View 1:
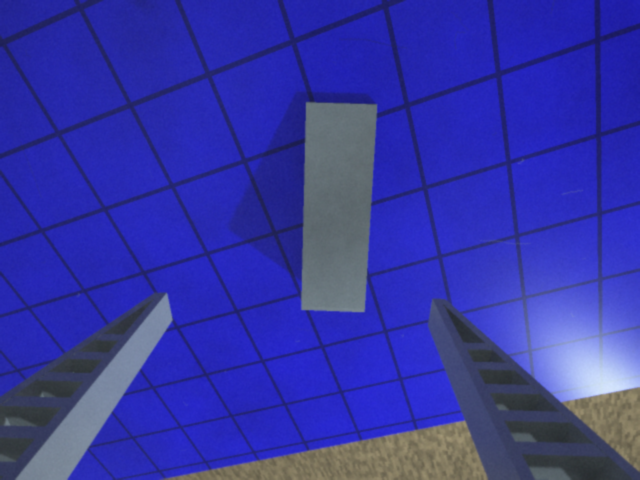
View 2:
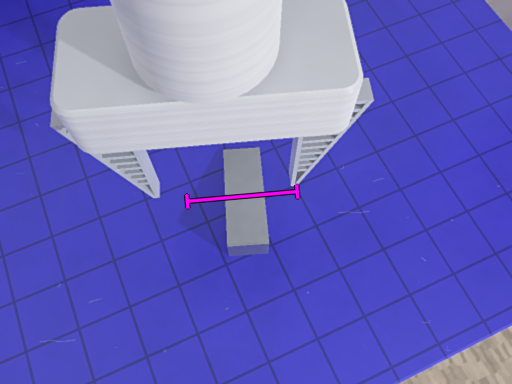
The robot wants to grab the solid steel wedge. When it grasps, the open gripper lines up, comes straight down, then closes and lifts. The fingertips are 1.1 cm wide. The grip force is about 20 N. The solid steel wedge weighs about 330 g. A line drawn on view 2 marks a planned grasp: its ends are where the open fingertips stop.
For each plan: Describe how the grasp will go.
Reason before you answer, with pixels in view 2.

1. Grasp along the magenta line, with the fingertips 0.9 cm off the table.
Open fingertips: [187, 201] and [297, 191]
Way in: clear.
The fingers overlap it by 0.7 cm from their tips.
Width at the pads: 3.1 cm
Once gripped, the pads press on it head-on.
Weight: about 330 g
Center of mass: [245, 209], 1.2 cm horizontally from the middle of where it's gripped
The pads can hold that.
Answer: It's held firmly, and lifts cleanly.
